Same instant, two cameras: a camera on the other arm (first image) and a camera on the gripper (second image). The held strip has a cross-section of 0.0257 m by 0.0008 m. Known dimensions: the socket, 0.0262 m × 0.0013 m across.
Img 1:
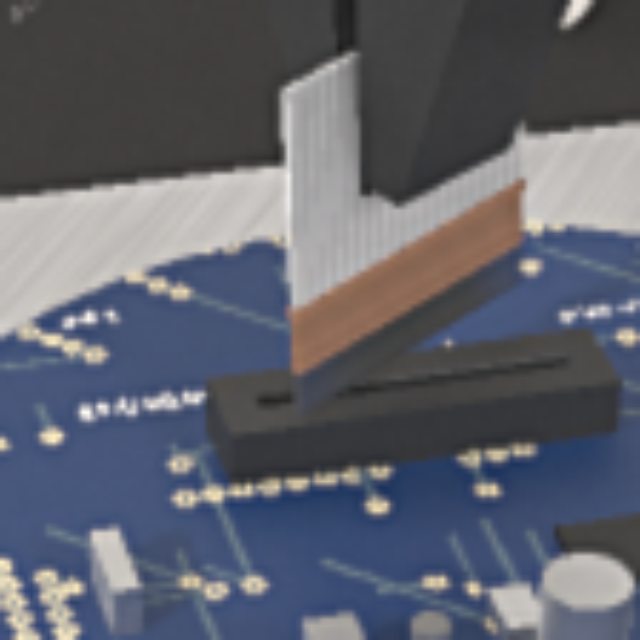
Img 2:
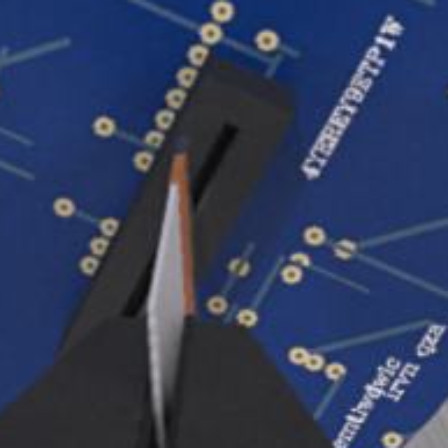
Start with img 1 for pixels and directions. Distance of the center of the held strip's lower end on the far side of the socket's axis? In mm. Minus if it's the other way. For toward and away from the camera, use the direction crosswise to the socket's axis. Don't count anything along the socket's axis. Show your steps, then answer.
Img 1: leading end at (410, 345), socket at (414, 379)
Img 2: leading end at (191, 270), socket at (168, 246)
Let g be the gap along the axis, d the offset away from img 1's camera, and s the offset to the right in img 1
s ≈ -0.4 mm
In img 1 it looks 2.7 mm out along the axis: 0.84 g + 0.55 d = 2.7
In img 2 it looks 2.3 mm across the axis (right is positive): 0.81 d - 0.59 s = 2.3
Solving: g = 1.5 mm, d = 2.5 mm
Answer: +2.5

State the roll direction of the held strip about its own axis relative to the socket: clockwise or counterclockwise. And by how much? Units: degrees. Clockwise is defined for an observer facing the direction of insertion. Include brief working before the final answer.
Across its leading end, its midline runs from (299, 412) to (516, 281)
Matched to the socket, that would run from (262, 372) to (555, 318)
So it's rolled about 28° counterclockwise
Answer: Counterclockwise, 28 deg

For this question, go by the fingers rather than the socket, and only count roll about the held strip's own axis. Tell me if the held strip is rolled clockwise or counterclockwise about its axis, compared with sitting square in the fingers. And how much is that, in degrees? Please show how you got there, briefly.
Across its leading end, its midline runs from (299, 412) to (516, 281)
Square in the fingers, that would run from (293, 408) to (523, 285)
So it's rolled about 3° counterclockwise
Answer: Counterclockwise, 3 deg

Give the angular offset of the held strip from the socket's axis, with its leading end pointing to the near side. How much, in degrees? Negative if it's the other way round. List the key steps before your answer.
If it were straight, the held strip would be seen about 57° from end-on
It's seen about 54° from end-on
Its rear end leans 57 - 54 = 3° to the near side, so its leading end points to the far side
Answer: -3

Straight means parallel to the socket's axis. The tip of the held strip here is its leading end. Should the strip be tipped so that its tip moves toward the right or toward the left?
Its tip should move toward the left.

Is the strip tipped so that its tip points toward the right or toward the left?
Its tip points toward the right.
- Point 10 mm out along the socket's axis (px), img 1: (419, 272)
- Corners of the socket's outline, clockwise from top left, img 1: (257, 396), (562, 354), (568, 363), (262, 405)
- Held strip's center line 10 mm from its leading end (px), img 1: (409, 240)
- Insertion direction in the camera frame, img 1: [-0.05, 0.71, 0.71]
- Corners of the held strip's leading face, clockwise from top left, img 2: (179, 138), (188, 138), (202, 393), (193, 393)
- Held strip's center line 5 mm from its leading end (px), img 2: (187, 298)
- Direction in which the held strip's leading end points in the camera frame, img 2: [0.09, -0.32, 0.94]
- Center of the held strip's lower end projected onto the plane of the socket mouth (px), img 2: (192, 260)
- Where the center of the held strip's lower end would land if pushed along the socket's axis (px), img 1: (409, 362)

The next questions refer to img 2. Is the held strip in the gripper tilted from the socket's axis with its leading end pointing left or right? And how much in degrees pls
Right, 1 deg
